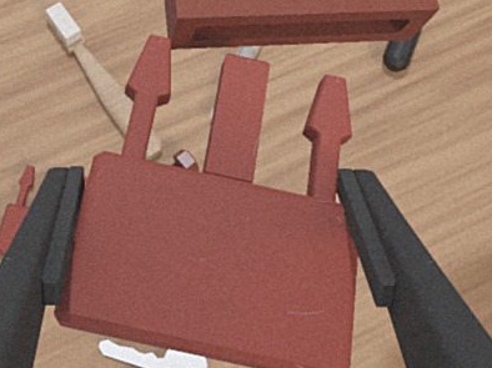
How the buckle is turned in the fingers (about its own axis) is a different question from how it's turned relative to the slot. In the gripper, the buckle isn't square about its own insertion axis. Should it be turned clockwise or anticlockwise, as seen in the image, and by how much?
anticlockwise, 7°
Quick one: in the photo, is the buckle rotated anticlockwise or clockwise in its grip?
It's rotated clockwise in its grip.
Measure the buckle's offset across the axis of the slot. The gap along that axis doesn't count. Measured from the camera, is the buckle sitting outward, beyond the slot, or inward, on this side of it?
Inward
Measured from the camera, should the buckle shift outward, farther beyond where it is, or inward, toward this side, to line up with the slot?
Outward
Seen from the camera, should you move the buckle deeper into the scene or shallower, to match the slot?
Deeper
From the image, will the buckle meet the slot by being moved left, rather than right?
No
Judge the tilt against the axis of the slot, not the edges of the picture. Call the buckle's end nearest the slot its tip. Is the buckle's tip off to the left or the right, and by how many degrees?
The right, 15°
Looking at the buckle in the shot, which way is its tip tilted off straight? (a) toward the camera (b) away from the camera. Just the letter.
b
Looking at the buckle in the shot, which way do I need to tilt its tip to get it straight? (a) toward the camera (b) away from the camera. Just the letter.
a
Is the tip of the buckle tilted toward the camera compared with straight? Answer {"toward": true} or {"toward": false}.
{"toward": false}
